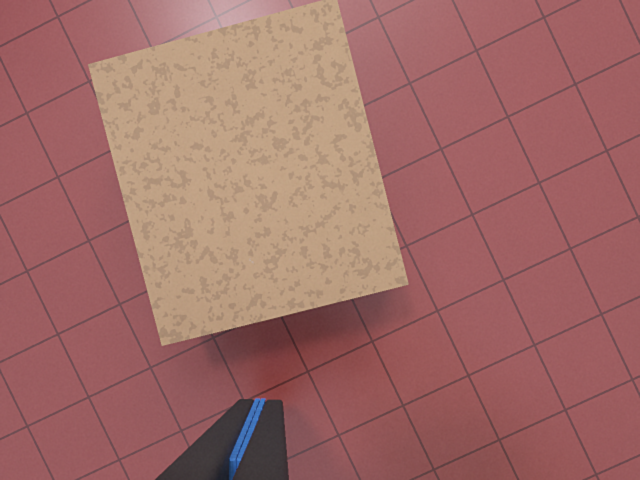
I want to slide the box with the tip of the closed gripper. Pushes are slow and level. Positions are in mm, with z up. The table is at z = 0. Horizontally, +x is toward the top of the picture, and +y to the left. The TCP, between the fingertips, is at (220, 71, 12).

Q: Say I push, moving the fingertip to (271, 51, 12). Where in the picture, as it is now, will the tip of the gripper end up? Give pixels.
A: (322, 263)

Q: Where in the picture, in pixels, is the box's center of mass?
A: (256, 180)

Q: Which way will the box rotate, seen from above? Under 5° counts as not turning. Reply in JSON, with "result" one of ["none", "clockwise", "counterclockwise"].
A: {"result": "counterclockwise"}
